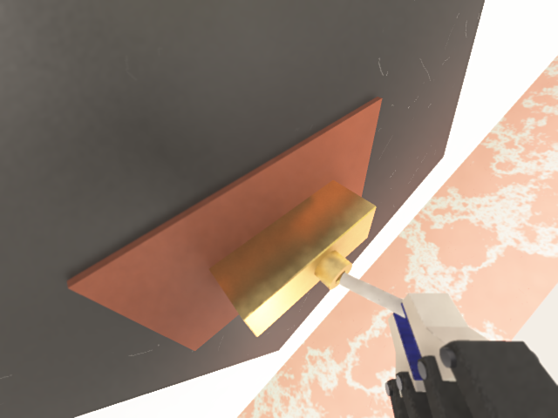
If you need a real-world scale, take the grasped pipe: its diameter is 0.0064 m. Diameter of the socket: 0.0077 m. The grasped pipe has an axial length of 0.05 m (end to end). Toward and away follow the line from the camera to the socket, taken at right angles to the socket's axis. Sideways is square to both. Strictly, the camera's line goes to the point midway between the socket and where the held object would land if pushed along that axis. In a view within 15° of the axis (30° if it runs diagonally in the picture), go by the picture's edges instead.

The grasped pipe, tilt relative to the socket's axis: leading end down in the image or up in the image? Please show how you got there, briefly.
Leading end at (342, 278)
20 mm back along its center line: (385, 299)
If it were straight, that would be at (379, 311)
The difference has a component of 13.4 px up in the image
At about 2.33 px/mm, that's 13.4 / 2.33 = 5.8 mm
Its back end leans asin(5.8 / 20) = 17° that way, so its leading end points down in the image
Answer: Down
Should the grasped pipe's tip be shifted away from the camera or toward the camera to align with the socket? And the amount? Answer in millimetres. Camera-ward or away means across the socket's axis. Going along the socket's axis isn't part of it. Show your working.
Leading end at (342, 278), socket at (341, 276)
Gap along the axis ≈ 2.5 mm
Pushed straight in, it lands at (338, 275)
Its miss has a component of 3.1 px toward the camera
Scale that way ≈ 0.5 px/mm
Offset = 3.1 / 0.5 = 6.2 mm
Answer: 6.2 mm away
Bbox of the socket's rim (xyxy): [336, 271, 346, 282]
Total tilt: 17 degrees
